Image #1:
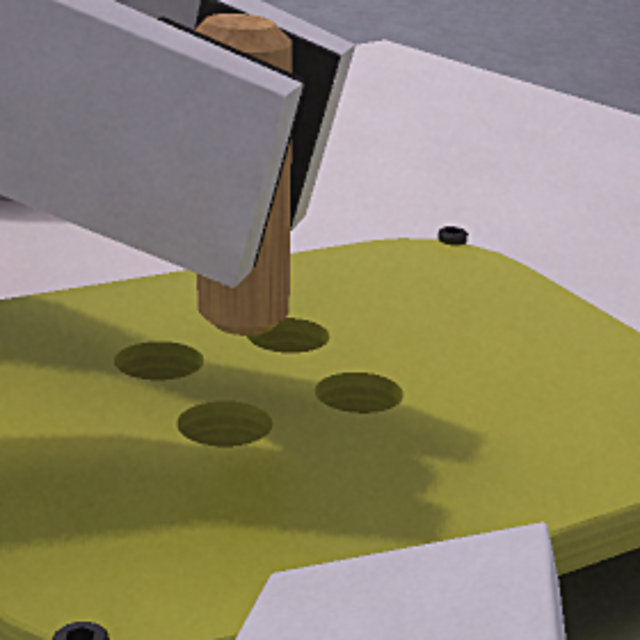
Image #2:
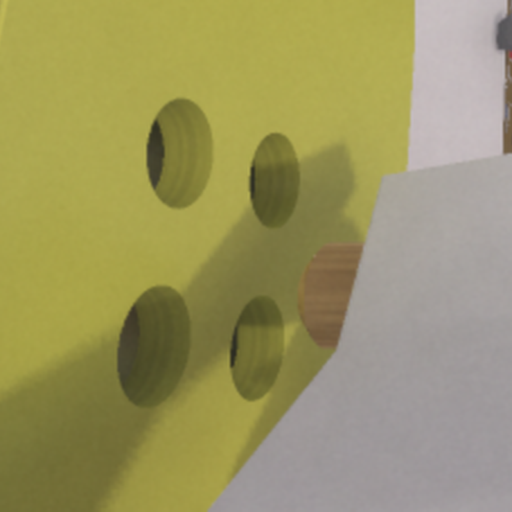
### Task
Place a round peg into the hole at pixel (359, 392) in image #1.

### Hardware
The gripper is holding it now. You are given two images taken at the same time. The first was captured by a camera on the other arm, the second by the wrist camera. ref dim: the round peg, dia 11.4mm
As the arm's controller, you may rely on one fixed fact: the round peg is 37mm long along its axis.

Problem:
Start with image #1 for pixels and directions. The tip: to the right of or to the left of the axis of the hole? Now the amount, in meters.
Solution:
0.0151 m left
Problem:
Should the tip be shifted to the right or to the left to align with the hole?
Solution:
Right
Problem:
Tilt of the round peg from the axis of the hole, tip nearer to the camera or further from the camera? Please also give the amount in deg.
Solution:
0°
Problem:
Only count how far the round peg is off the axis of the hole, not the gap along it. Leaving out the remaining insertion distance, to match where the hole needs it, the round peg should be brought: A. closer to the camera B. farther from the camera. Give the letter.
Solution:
B
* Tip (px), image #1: (244, 323)
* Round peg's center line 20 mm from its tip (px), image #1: (242, 167)
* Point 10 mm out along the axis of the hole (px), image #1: (362, 323)
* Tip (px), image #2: (314, 294)
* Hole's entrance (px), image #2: (275, 180)
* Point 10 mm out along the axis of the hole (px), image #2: (347, 178)
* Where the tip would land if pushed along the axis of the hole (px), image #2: (236, 293)
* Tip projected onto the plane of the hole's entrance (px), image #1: (245, 394)
